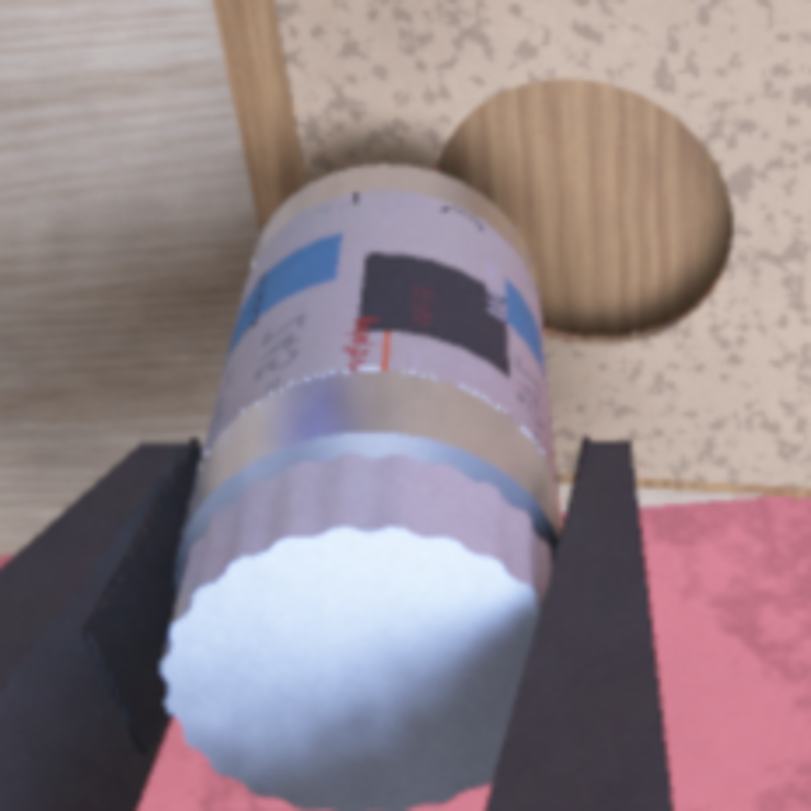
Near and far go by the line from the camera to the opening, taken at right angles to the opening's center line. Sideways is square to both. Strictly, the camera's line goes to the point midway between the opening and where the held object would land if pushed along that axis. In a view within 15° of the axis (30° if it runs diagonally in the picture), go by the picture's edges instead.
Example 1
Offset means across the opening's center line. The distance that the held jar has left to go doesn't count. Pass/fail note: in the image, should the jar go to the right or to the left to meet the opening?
To the right
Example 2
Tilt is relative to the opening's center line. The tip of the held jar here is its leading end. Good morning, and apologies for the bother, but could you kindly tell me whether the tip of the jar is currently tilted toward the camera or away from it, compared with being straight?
Away
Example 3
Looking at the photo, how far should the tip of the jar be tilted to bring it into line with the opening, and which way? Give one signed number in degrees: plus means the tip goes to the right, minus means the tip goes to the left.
9°
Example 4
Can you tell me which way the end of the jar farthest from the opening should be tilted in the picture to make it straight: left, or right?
Left
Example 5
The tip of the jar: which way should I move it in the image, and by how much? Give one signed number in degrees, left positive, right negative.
-9°
